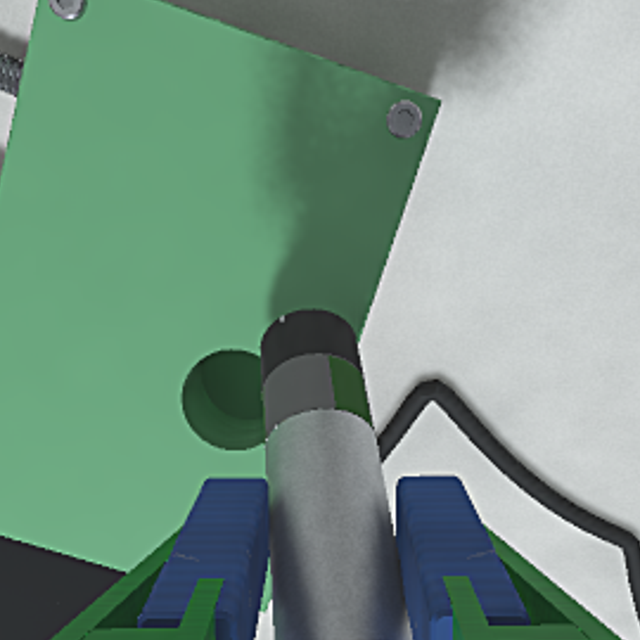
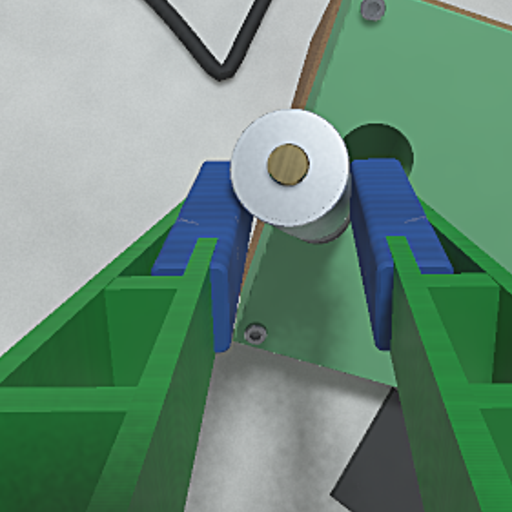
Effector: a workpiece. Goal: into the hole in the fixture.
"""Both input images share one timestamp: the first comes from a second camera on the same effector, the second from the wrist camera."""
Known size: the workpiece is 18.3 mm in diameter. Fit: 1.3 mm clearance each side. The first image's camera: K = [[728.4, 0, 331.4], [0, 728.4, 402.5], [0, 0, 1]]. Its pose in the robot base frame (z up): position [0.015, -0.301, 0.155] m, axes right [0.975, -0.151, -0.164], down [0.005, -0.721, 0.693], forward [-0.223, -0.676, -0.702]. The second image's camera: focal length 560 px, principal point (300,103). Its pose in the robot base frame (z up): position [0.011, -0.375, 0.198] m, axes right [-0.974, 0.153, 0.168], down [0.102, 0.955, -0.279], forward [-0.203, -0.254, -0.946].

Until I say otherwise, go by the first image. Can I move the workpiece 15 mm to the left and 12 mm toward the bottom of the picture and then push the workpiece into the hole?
Not yet. Tilt the workpiece's back end 6° to the left and 30° toward the top of the picture, pivoting on its tip. Then make that move, and slide it straight in.
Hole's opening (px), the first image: (234,400)
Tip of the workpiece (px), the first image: (308,346)
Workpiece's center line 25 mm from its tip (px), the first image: (320,444)
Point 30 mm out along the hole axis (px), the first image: (209,446)
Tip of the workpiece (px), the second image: (317,208)
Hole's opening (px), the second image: (374,160)
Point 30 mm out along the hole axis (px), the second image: (392,208)
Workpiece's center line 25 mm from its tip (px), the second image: (310,197)
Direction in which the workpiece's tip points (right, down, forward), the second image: [0.10, 0.28, 0.96]
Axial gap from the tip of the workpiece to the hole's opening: 5 mm
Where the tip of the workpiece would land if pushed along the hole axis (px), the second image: (317,201)
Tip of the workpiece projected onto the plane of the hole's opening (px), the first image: (309,342)

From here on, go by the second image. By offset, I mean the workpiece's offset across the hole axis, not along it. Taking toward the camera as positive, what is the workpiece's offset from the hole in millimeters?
-8 mm

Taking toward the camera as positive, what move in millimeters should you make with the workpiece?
8 mm

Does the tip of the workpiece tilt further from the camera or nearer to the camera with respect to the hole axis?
Further

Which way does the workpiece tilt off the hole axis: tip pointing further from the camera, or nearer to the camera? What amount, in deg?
31° further
